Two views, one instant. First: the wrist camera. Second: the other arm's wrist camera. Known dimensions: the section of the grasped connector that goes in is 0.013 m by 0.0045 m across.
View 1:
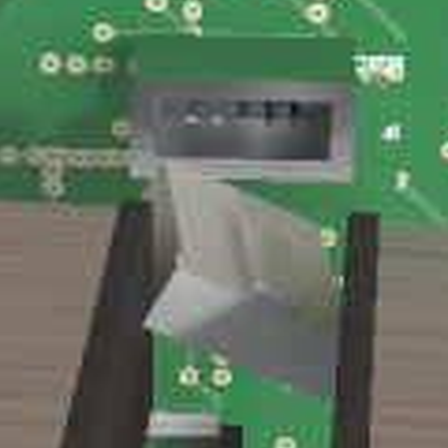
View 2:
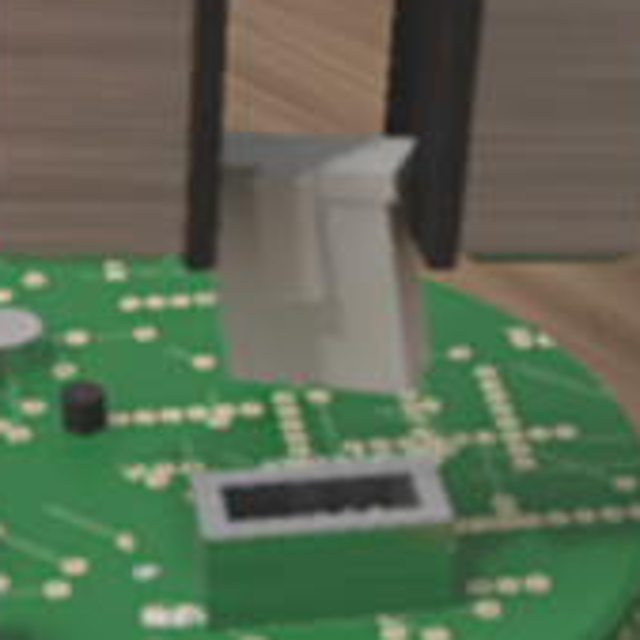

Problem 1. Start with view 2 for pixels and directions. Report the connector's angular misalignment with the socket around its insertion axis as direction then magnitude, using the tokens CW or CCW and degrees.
CW 29
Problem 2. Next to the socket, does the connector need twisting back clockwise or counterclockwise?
counterclockwise
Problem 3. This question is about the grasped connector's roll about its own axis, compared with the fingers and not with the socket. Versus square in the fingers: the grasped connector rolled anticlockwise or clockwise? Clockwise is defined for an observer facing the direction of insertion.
Clockwise
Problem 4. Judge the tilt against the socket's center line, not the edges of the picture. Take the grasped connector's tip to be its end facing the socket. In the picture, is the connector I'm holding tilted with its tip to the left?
No
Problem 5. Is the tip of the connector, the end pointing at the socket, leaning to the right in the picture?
Yes
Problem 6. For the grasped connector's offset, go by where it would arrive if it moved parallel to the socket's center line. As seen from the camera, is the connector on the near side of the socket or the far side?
far
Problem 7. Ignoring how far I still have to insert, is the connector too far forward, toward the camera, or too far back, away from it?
It's too far back.
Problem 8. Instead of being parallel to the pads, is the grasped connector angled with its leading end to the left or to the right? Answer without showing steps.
Right
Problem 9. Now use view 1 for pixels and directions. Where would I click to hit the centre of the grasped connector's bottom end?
(227, 212)
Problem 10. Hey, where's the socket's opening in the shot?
(242, 130)
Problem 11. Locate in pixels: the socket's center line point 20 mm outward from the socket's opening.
(238, 266)
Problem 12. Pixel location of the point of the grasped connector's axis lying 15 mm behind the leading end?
(250, 322)
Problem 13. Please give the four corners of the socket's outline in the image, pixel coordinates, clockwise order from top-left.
(154, 98), (332, 102), (330, 161), (154, 157)
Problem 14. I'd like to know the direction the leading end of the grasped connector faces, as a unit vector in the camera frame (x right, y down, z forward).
[-0.12, -0.46, 0.88]
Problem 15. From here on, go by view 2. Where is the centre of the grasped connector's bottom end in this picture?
(329, 373)
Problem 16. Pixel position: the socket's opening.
(320, 496)
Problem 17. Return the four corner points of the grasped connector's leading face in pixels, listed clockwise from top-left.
(253, 350), (429, 364), (408, 397), (230, 382)
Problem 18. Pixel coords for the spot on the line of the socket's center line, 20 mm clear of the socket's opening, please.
(321, 236)
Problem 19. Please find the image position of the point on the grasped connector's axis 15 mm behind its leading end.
(302, 175)
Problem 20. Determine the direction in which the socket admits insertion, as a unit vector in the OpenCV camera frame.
[-0.04, 0.83, 0.55]
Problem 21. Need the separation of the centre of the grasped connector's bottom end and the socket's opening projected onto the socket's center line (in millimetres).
8.4 mm
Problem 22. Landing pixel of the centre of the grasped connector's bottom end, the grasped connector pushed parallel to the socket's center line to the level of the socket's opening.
(329, 477)
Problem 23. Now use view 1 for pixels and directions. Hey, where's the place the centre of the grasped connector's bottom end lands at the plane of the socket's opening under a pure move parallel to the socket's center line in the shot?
(229, 158)
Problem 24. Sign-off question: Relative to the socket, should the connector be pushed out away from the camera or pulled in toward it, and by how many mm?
In toward the camera, 2.5 mm
